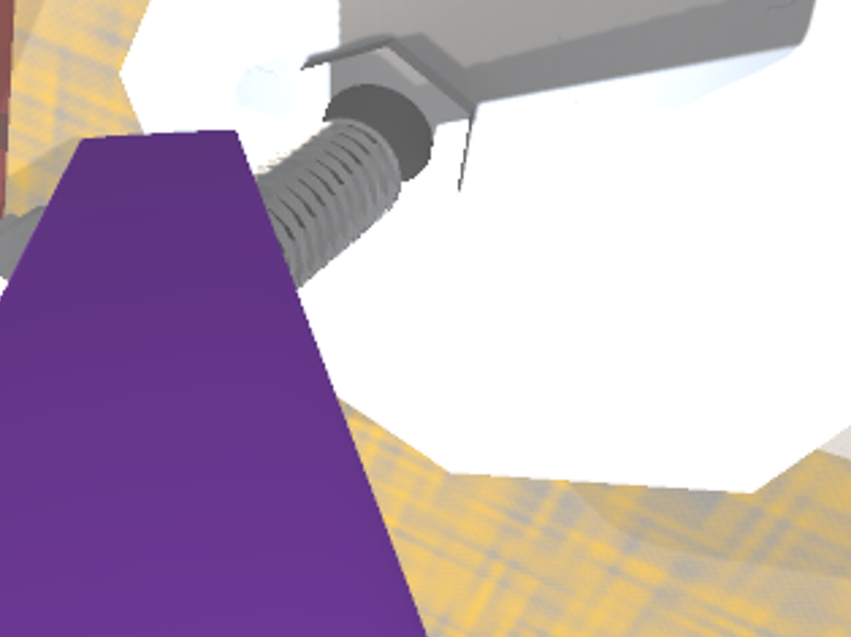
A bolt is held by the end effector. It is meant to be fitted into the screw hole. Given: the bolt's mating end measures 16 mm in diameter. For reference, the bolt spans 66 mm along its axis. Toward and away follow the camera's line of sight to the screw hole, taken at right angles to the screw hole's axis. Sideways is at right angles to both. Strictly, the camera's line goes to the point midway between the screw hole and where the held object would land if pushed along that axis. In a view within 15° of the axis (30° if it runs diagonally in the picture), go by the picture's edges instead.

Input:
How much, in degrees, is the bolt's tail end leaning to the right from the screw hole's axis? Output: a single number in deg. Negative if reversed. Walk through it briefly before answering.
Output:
Tip at [354, 168]
10 mm back along its center line: [314, 198]
If it were straight, that would be at [327, 207]
The difference has a component of 15.7 px to the left
At about 7.59 px/mm, that's 15.7 / 7.59 = 2.1 mm
Its tail end leans asin(2.1 / 10) = 12° that way, so its tip points to the right
So: -12
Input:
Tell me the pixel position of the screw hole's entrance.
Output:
[376, 135]
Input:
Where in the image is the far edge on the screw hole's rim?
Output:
[351, 173]
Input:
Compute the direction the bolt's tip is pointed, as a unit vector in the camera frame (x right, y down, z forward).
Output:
[0.61, -0.44, 0.66]
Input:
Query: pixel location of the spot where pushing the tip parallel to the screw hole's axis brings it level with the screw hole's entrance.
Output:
[371, 142]
